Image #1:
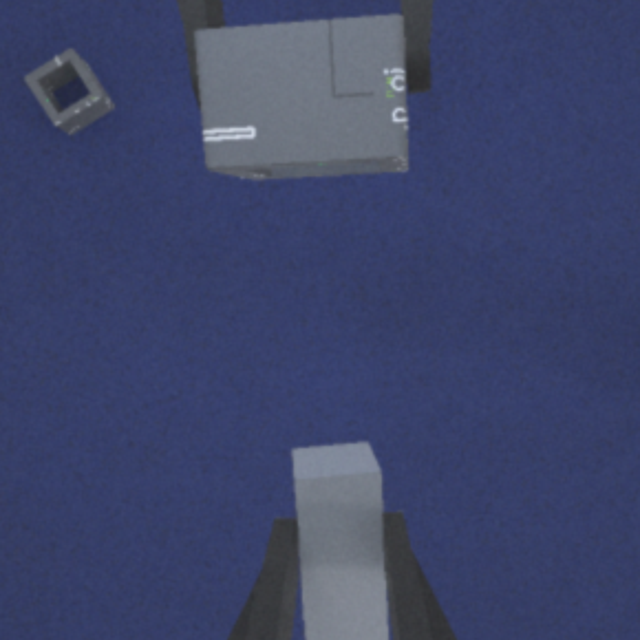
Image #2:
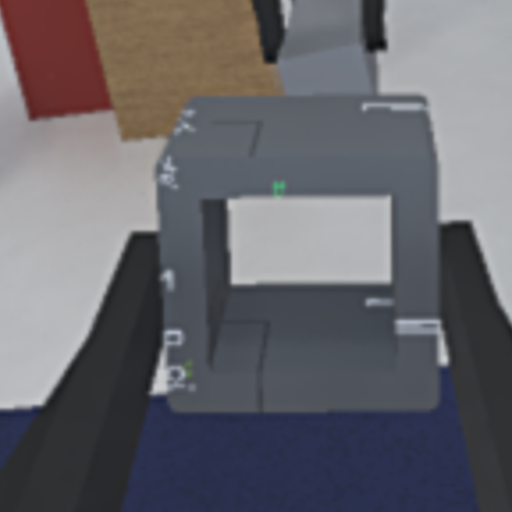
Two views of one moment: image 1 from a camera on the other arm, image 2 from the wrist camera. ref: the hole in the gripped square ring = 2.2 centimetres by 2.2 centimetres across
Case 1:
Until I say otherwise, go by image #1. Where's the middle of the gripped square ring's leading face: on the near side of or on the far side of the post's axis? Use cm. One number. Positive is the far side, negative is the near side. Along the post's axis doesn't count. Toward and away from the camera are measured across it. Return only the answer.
-0.3
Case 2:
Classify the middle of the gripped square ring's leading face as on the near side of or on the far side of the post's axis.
near side
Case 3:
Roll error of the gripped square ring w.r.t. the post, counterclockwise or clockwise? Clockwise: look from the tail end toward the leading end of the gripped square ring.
clockwise
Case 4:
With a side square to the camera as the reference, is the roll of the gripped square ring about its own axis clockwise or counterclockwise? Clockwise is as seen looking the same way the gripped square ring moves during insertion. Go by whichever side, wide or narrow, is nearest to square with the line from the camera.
clockwise
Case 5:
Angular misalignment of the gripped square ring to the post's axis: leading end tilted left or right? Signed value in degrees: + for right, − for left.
0
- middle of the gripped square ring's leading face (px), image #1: (318, 170)
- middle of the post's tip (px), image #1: (334, 459)
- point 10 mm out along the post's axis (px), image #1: (331, 411)
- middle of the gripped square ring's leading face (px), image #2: (309, 207)
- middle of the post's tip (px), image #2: (328, 92)
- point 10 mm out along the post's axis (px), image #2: (326, 110)
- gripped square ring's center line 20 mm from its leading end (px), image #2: (300, 284)
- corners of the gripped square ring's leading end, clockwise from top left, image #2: (185, 96), (427, 92), (429, 315), (196, 318)
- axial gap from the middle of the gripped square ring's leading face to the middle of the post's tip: 5.6 cm
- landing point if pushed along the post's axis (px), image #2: (325, 76)
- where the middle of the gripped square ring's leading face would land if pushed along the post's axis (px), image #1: (335, 465)
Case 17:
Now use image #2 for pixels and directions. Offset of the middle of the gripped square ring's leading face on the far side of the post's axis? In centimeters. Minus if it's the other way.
-0.3
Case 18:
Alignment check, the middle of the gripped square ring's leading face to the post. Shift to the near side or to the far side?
far side
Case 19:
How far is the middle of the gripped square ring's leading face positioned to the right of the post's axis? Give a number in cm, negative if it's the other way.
-0.1
